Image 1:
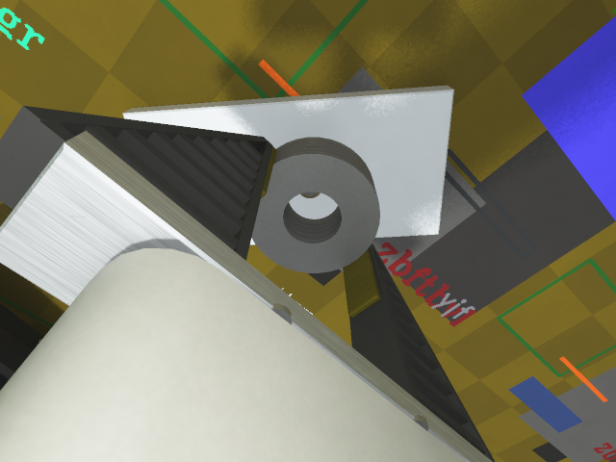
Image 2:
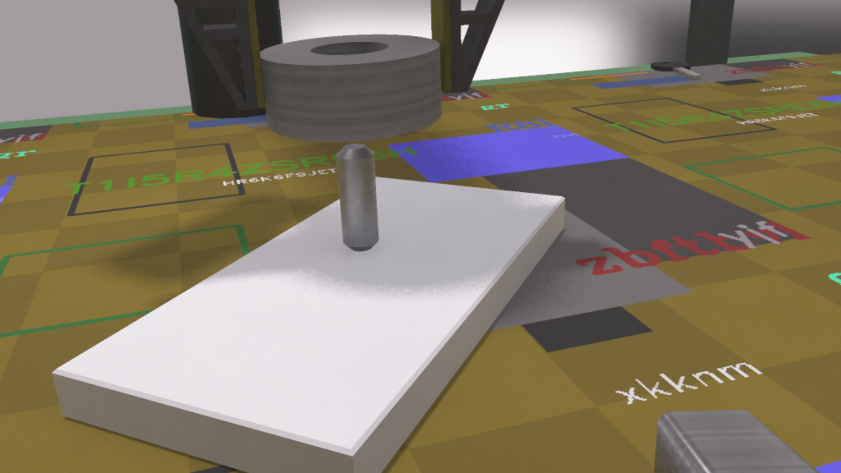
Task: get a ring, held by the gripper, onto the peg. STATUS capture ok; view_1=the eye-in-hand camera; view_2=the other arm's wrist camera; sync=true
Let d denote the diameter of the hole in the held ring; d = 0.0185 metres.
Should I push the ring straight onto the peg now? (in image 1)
Not yet. Swing the ring's rear end 2.0° right, pivoting on its leading end. Then push it straight on.
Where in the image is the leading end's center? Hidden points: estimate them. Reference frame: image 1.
(313, 196)
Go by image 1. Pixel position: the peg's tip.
(309, 189)
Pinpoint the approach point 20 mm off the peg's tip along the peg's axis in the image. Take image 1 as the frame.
(309, 213)
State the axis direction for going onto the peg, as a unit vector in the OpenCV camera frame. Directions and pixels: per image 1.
[0.01, -0.49, 0.87]
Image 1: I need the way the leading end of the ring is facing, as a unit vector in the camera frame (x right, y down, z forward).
[0.04, -0.50, 0.87]
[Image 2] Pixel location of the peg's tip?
(354, 146)
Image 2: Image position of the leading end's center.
(355, 117)
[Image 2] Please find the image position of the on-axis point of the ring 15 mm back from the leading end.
(350, 55)
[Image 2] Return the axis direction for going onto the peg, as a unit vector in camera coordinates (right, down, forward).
[0.03, 0.93, 0.37]
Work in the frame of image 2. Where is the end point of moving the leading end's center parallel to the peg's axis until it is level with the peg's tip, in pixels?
(356, 144)
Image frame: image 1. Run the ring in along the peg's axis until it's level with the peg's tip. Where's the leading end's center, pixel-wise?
(313, 188)
